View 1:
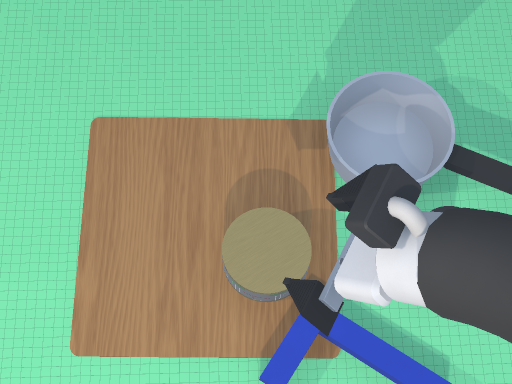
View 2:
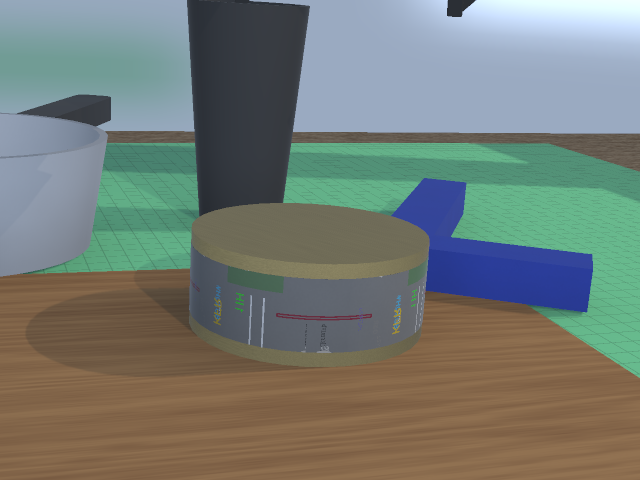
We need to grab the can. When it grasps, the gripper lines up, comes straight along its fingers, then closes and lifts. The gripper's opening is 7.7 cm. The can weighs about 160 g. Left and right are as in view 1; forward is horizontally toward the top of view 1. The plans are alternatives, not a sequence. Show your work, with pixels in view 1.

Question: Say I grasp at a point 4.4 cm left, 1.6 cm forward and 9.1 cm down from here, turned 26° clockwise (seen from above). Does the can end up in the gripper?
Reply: Open fingertips: [224, 279] and [289, 233]
Their height above the table: 2.7 cm
Way in: a finger hits the can at [308, 245].
Answer: No

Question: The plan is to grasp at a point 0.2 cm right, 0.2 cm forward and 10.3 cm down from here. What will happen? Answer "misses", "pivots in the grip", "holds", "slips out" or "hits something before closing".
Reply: Open fingertips: [287, 309] and [322, 240]
Their height above the table: 1.5 cm
Way in: a finger hits the cup at [423, 249].
Answer: hits something before closing
